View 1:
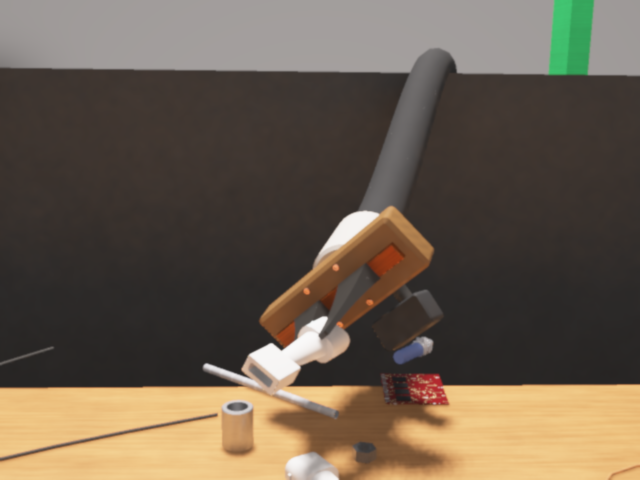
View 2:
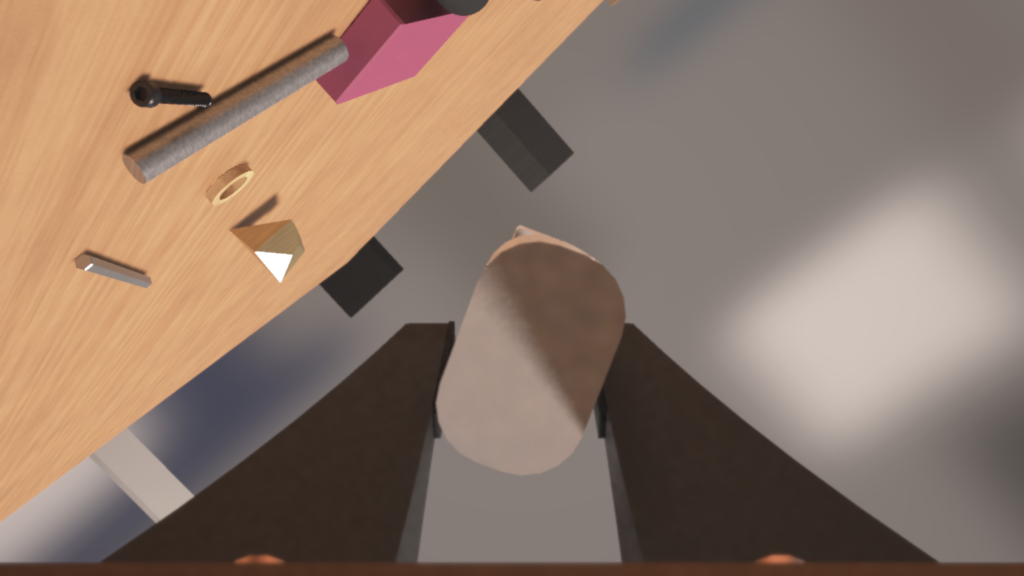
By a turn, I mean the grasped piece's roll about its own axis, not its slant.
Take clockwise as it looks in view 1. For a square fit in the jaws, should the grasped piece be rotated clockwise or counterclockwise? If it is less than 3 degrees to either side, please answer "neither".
clockwise

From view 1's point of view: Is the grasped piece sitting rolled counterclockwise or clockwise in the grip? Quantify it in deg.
counterclockwise, 20 degrees

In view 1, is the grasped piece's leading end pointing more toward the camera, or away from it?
toward

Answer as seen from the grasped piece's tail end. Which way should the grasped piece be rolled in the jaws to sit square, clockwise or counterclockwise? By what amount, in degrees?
counterclockwise, 20 degrees
